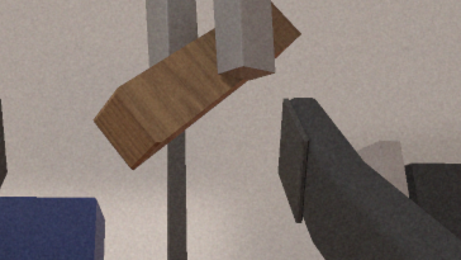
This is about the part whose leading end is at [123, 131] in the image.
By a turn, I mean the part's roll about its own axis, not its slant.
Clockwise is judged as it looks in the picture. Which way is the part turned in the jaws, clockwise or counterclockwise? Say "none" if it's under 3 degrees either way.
counterclockwise
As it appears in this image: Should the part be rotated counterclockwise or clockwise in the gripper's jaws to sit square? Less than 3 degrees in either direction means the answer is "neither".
clockwise
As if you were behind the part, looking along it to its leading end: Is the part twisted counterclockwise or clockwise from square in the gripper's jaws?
clockwise
